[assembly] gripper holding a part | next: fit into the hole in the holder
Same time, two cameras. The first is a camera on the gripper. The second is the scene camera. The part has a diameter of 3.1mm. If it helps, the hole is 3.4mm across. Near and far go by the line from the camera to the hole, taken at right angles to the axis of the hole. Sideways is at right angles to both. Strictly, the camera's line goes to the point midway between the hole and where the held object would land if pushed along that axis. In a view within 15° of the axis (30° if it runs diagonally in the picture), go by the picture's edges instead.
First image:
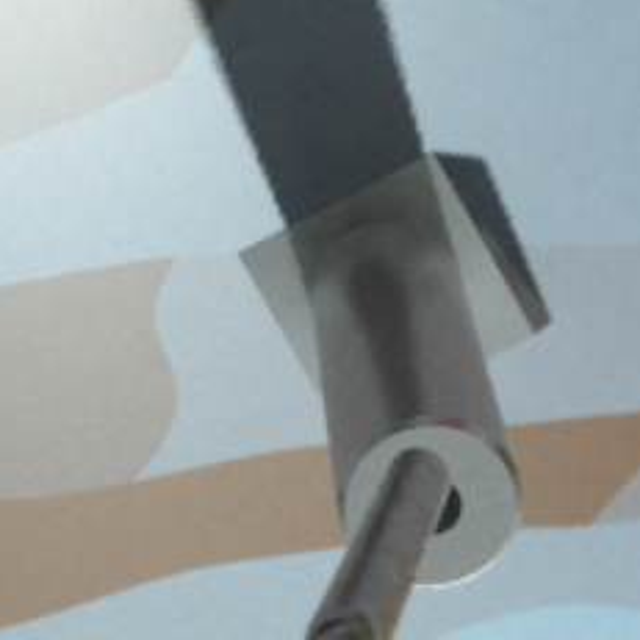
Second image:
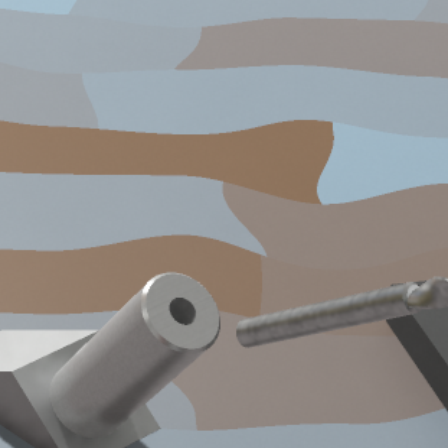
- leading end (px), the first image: (419, 478)
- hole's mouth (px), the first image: (430, 506)
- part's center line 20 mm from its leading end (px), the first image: (357, 619)
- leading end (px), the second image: (244, 333)
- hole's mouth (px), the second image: (182, 311)
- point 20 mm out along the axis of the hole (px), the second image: (274, 225)
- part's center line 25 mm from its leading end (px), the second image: (426, 294)
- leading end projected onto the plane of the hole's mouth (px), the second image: (203, 368)
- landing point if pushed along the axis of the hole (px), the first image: (400, 386)
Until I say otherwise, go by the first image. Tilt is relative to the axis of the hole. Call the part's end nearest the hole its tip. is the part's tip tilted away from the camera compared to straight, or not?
yes
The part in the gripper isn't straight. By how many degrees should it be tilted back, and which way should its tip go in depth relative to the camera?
17°, tip toward the camera
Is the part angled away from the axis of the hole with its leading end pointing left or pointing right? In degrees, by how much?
right, 10°
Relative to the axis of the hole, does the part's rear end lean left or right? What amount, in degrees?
left, 10°
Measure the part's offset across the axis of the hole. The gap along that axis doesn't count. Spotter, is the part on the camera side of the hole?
Yes
